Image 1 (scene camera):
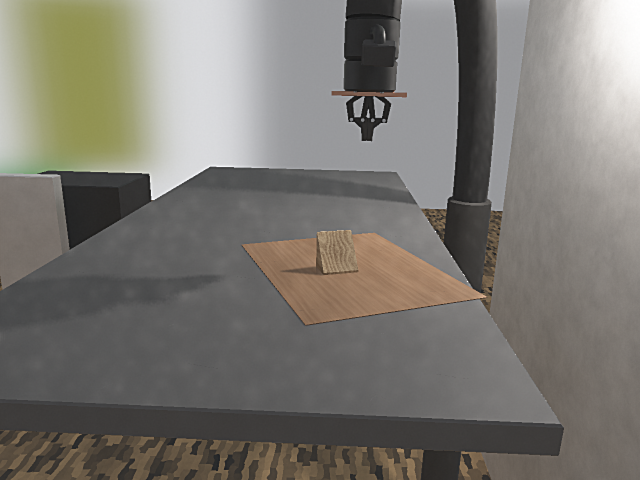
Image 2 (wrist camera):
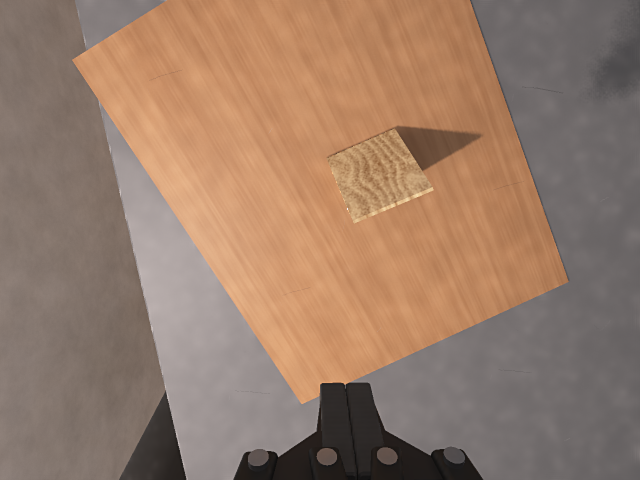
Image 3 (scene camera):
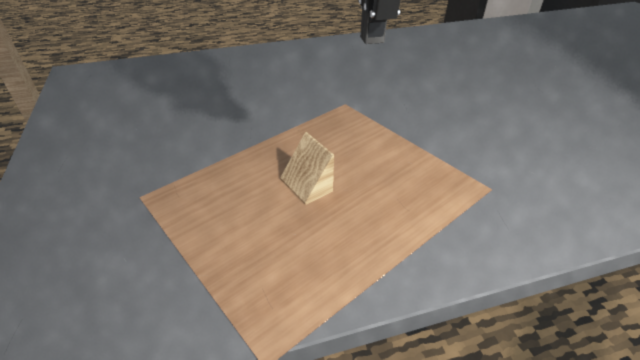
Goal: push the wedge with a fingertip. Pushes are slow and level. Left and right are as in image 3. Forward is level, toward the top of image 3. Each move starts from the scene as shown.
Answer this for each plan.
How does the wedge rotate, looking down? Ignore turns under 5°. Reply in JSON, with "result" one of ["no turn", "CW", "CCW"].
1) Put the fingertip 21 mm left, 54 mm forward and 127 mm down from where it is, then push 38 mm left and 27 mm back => {"result": "CCW"}
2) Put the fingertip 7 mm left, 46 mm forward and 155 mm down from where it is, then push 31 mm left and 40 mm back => {"result": "CW"}
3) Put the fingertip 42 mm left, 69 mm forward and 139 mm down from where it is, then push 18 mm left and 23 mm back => {"result": "CCW"}
